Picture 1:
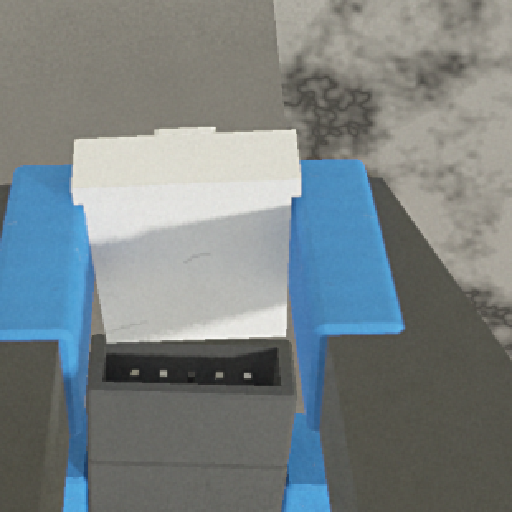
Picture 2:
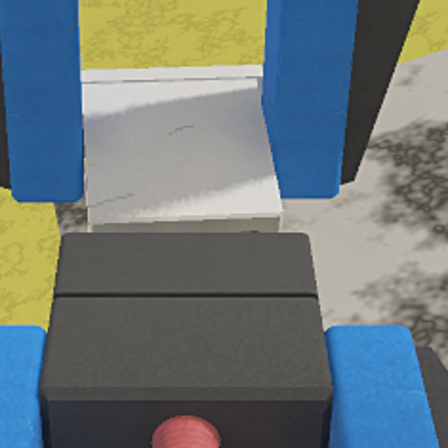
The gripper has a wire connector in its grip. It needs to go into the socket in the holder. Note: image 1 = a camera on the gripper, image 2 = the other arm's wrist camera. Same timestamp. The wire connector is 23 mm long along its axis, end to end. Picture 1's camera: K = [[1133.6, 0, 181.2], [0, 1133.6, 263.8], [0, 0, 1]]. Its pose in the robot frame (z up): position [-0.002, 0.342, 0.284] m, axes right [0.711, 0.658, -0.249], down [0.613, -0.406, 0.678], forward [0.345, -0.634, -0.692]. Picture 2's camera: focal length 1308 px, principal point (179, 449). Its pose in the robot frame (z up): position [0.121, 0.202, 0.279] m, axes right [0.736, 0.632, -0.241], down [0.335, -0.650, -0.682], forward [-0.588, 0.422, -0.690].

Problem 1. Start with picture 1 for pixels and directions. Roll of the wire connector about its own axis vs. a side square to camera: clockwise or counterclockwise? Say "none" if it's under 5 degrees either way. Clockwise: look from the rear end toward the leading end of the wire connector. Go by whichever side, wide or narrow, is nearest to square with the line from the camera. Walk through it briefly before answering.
Across its leading end, its midline runs from (108, 322) to (283, 315)
Square to the camera, that would run from (108, 324) to (283, 313)
So it's rolled about 2° clockwise
=> none
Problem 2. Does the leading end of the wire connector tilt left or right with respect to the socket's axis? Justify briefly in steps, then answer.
Leading end at (195, 319)
20 mm back along its center line: (187, 183)
If it were straight, that would be at (205, 154)
The difference has a component of 16.6 px left
At about 11.11 px/mm, that's 16.6 / 11.11 = 1.5 mm
Its rear end leans asin(1.5 / 20) = 4° that way, so its leading end points right
=> Right
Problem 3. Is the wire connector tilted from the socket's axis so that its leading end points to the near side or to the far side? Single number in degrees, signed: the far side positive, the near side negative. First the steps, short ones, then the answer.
If it were straight, the wire connector would be seen about 49° from end-on
It's seen about 37° from end-on
Its rear end leans 49 - 37 = 12° to the near side, so its leading end points to the far side
=> 12
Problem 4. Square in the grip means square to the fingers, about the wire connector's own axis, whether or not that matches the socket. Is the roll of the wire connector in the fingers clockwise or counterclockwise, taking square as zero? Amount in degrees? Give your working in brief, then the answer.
Across its leading end, its midline runs from (108, 322) to (283, 315)
Square in the fingers, that would run from (108, 322) to (283, 315)
So it's rolled about 0°
=> 0 degrees
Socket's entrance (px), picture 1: (191, 363)
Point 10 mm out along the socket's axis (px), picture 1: (196, 291)
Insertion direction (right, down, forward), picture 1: [-0.04, 0.78, 0.62]
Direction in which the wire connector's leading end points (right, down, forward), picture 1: [0.05, 0.64, 0.77]
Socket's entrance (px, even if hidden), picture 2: (184, 276)
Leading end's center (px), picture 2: (186, 240)
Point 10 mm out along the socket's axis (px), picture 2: (184, 221)
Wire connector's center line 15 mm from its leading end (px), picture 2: (173, 140)
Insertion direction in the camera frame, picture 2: [0.00, 0.63, -0.78]
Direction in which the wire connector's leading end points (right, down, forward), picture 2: [0.08, 0.77, -0.63]
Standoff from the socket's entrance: 6.4 mm
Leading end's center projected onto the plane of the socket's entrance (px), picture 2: (186, 275)
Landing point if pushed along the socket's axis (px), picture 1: (193, 364)
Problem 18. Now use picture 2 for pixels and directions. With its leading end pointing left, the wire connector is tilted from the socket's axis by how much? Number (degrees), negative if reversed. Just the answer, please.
-5
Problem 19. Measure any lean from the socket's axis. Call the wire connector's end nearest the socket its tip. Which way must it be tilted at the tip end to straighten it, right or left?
left
